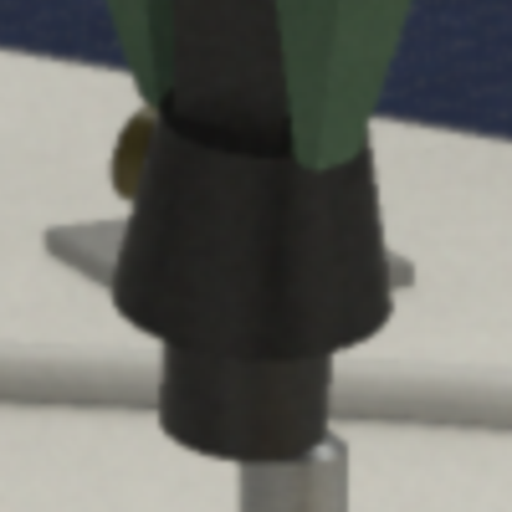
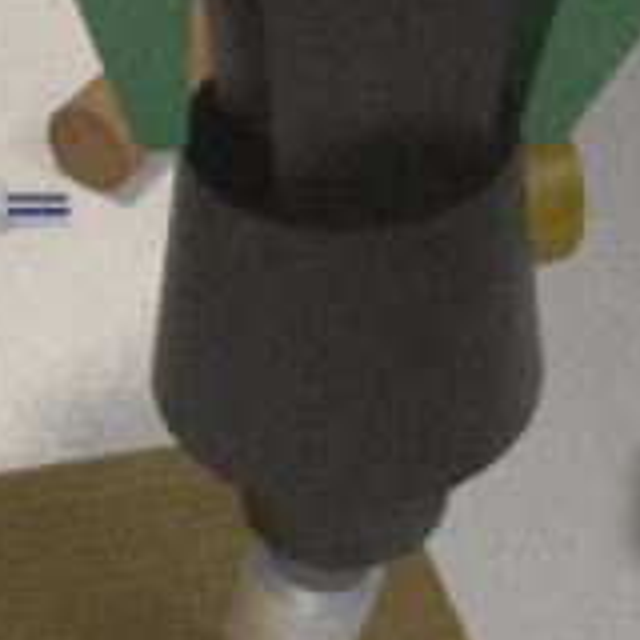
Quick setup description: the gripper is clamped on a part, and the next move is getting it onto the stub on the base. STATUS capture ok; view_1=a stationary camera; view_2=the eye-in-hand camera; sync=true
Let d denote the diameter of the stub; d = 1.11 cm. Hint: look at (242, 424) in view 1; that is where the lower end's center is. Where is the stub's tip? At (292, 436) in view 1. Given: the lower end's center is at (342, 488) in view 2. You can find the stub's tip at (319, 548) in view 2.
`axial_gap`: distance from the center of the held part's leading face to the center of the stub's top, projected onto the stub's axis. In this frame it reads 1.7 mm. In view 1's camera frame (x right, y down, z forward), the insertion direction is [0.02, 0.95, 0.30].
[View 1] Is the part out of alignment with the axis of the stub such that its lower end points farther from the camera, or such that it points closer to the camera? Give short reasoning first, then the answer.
If it were straight, the part would be seen about 74° from end-on
It's seen about 63° from end-on
Its tail end leans 74 - 63 = 11° closer to the camera, so its lower end points farther from the camera
So: Farther
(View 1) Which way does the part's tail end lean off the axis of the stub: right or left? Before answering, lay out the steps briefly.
Lower end at (242, 424)
30 mm back along its center line: (261, 151)
If it were straight, that would be at (238, 131)
The difference has a component of 22.4 px right
At about 10.24 px/mm, that's 22.4 / 10.24 = 2.2 mm
Its tail end leans asin(2.2 / 30) = 4° that way, so its lower end points left
So: Right
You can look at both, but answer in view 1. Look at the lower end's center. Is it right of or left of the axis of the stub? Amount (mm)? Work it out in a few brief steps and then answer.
Lower end at (242, 424), stub at (292, 436)
Gap along the axis ≈ 1.7 mm
Pushed straight on, it lands at (243, 441)
Its miss has a component of 49.4 px left
Scale that way ≈ 10.04 px/mm
Offset = 49.4 / 10.04 = 4.9 mm
So: Left, 4.9 mm
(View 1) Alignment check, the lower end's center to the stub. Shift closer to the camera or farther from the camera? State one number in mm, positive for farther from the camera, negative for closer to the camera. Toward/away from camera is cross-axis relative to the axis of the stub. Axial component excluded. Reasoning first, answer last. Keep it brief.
View 1: lower end at (242, 424), stub at (292, 436)
View 2: lower end at (342, 488), stub at (319, 548)
Let g be the gap along the axis, d the offset away from view 1's camera, and s the offset to the right in view 1
s ≈ -4.9 mm
In view 1 it looks 1.2 mm out along the axis: 0.96 g + 0.29 d = 1.2
In view 2 it looks 0.2 mm across the axis (right is positive): 0.95 d - 0.32 s = 0.2
Solving: g = 1.7 mm, d = -1.4 mm
So: 1.4
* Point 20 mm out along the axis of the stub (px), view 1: (290, 242)
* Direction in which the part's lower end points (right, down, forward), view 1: [-0.05, 0.88, 0.48]
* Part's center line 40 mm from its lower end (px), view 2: (349, 30)
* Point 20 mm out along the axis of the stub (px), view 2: (377, 379)
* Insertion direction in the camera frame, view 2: [-0.12, 0.56, 0.82]
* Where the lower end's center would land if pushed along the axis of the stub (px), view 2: (338, 501)
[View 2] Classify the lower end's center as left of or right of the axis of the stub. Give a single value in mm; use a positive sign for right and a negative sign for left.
0.2
